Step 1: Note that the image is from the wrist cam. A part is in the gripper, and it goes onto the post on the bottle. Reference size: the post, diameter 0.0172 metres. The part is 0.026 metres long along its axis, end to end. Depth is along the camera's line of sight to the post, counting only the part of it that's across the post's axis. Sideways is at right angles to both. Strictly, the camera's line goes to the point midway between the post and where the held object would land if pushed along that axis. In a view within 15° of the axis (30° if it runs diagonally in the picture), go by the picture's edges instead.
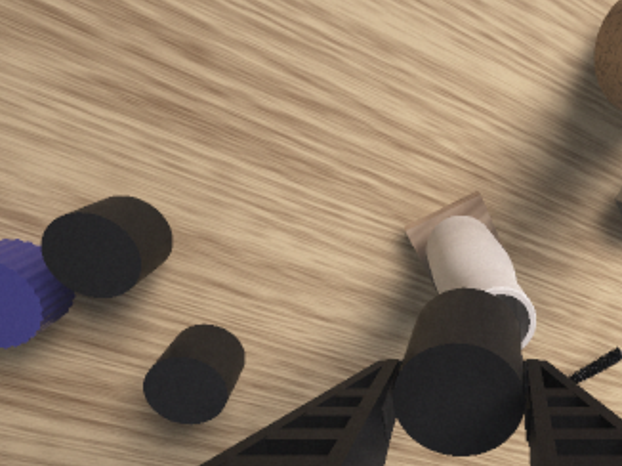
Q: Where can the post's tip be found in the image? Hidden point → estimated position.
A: (499, 324)
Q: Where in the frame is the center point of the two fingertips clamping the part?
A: (463, 374)
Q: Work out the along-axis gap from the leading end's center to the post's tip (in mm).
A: 5 mm
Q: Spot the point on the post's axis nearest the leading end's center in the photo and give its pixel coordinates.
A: (503, 333)
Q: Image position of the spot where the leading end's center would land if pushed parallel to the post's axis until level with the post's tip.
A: (464, 328)
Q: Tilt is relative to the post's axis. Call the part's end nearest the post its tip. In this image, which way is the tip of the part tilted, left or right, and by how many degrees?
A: Right, 11 degrees
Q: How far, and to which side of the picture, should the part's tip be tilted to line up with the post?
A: 11° to the left
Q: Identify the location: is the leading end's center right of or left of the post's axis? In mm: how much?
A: left, 7 mm
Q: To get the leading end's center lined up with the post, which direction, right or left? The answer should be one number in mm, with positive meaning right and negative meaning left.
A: 7
